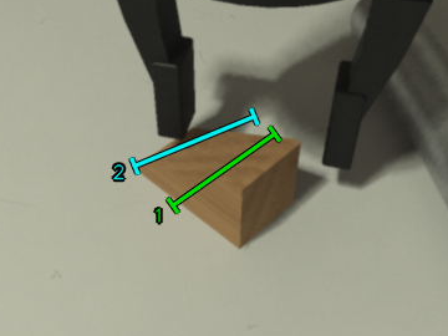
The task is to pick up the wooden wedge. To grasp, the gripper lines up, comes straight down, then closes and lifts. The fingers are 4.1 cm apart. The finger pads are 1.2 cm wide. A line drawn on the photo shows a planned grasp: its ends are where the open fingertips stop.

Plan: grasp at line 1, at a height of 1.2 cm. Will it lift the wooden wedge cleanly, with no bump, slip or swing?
Yes.
